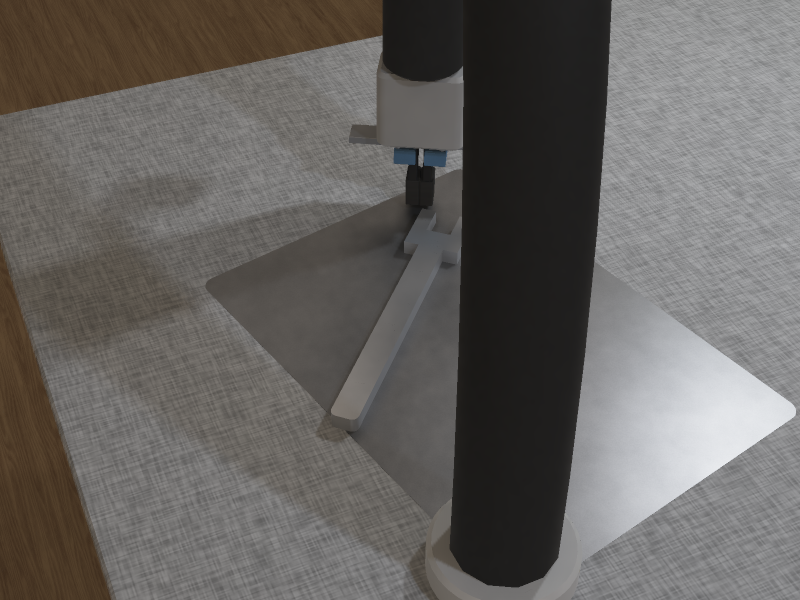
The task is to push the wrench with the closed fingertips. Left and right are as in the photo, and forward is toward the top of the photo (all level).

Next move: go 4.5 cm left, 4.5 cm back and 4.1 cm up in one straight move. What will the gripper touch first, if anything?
Nothing
